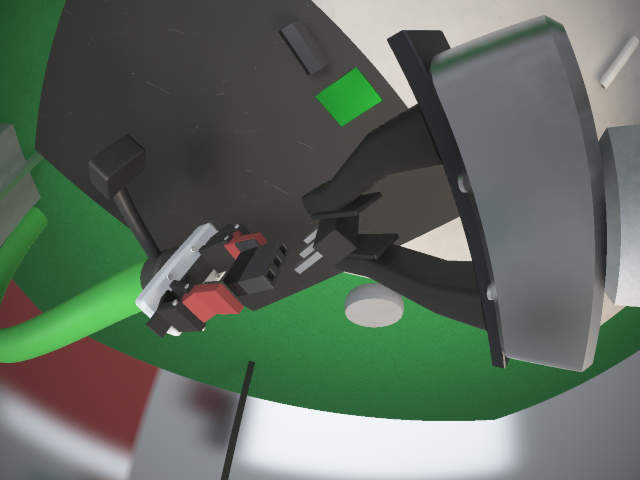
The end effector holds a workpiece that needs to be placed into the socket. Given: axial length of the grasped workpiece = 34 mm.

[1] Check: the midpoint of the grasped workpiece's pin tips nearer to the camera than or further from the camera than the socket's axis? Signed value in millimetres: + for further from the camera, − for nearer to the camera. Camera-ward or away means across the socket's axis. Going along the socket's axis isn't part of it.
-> -16.4

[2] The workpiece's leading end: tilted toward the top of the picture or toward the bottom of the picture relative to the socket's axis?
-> Down

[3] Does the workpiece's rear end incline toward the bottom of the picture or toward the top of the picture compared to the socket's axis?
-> Up

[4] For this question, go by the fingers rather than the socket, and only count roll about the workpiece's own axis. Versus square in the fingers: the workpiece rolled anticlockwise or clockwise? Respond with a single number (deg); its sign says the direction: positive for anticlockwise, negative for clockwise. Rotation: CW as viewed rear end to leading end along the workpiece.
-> 12

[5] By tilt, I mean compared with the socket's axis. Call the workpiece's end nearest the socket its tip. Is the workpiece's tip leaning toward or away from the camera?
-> It's leaning away from the camera.

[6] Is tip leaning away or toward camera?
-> away
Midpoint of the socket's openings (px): (277, 261)
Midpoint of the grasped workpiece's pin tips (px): (302, 254)
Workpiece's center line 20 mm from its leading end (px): (328, 232)
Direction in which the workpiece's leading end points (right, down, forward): [-0.66, 0.54, 0.52]

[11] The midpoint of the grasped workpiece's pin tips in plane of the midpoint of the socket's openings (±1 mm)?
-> No
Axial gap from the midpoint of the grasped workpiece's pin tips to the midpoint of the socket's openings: 29.3 mm
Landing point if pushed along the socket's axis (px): (261, 266)
